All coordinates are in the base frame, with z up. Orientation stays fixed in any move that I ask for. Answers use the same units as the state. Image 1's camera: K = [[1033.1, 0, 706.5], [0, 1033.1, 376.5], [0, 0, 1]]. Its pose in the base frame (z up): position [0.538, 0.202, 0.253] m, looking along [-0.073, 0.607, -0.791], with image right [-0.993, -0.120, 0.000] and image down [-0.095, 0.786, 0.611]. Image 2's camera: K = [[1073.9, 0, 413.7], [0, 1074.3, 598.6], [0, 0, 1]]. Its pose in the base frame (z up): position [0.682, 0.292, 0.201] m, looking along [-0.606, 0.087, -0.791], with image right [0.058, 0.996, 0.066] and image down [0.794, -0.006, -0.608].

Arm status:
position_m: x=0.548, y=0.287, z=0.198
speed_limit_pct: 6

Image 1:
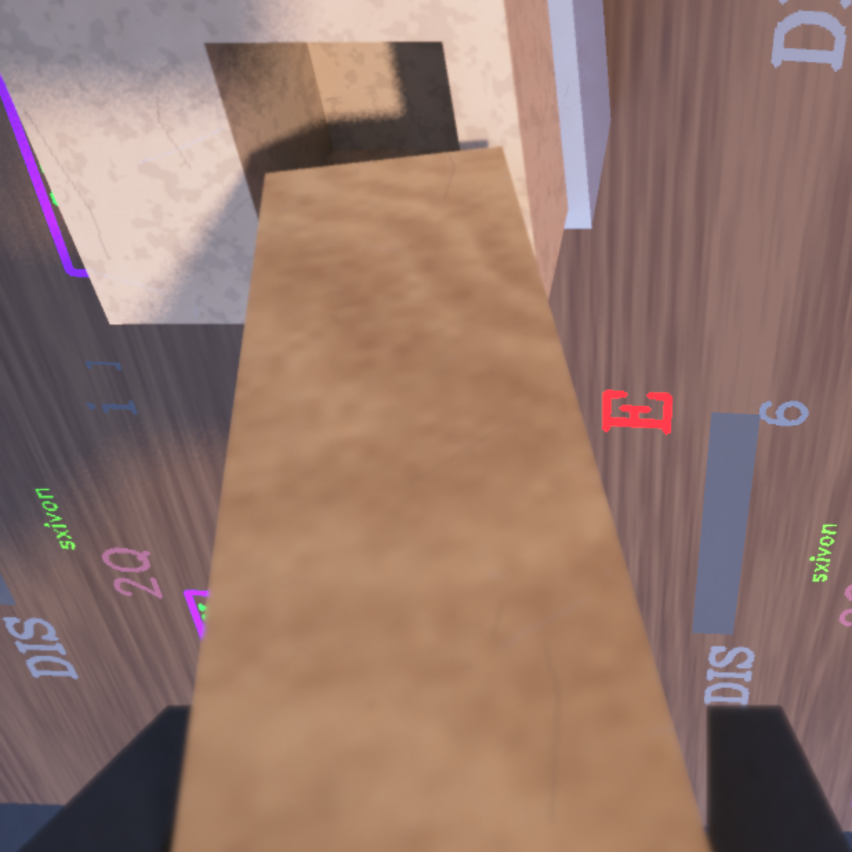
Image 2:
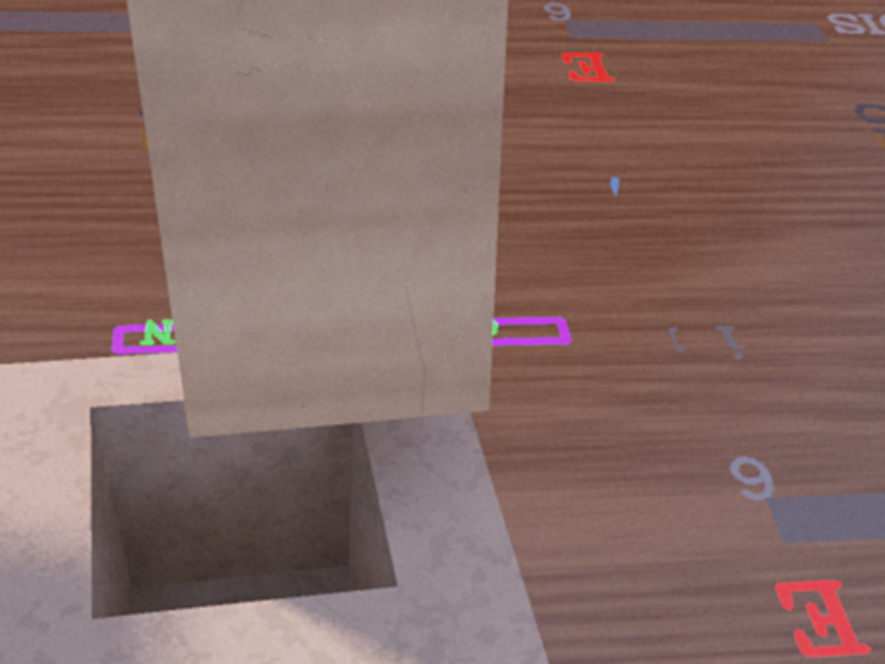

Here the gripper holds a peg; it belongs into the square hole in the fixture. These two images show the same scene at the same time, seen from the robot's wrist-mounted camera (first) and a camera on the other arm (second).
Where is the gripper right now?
x=0.548, y=0.287, z=0.198
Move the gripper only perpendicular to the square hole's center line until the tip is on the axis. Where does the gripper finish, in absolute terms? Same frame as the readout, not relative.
x=0.559, y=0.276, z=0.198
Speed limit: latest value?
6%
